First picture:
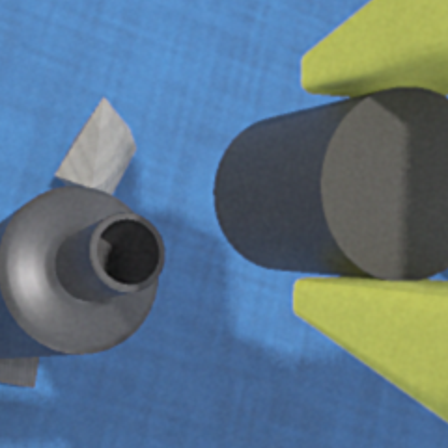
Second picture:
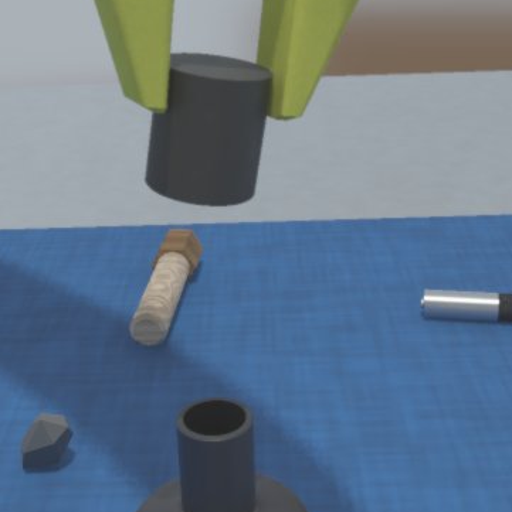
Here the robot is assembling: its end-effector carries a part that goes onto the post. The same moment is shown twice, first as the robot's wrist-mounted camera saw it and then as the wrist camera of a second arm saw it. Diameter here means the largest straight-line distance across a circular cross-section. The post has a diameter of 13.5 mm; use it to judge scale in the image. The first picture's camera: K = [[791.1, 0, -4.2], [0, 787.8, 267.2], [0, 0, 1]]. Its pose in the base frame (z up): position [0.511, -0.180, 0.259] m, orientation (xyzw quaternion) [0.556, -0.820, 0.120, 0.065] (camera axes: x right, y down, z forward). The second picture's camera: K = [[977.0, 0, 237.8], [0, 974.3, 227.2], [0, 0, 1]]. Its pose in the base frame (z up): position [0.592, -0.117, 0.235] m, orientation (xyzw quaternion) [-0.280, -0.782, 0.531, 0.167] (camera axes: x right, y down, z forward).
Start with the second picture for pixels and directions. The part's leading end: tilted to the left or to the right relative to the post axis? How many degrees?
Left, 10 degrees

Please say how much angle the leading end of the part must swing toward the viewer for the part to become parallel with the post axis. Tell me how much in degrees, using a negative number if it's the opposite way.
-1

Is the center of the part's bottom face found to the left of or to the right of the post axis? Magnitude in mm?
0 mm

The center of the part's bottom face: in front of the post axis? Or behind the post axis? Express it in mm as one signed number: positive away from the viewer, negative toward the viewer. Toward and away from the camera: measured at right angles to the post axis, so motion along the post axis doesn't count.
0
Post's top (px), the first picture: (128, 251)
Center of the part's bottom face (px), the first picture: (282, 193)
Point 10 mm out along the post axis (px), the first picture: (155, 242)
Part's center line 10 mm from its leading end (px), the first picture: (339, 189)
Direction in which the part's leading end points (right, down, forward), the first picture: [-0.22, -0.05, 0.97]
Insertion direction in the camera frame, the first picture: [-0.24, 0.12, 0.96]
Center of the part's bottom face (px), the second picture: (199, 187)
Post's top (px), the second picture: (214, 417)
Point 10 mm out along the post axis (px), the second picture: (212, 367)
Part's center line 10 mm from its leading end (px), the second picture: (207, 126)
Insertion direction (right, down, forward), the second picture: [0.04, 0.92, 0.38]
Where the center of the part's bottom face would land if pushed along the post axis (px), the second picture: (212, 417)
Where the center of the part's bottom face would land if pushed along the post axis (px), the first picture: (129, 249)

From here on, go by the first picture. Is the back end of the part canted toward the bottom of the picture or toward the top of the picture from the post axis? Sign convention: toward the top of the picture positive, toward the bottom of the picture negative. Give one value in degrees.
-9

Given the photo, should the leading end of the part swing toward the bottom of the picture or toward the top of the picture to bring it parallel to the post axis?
Down
